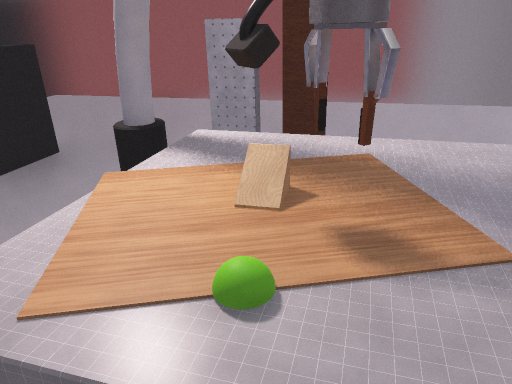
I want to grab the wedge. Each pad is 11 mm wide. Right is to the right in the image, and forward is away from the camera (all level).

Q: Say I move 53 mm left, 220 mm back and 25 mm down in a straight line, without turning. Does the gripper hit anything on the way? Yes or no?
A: No
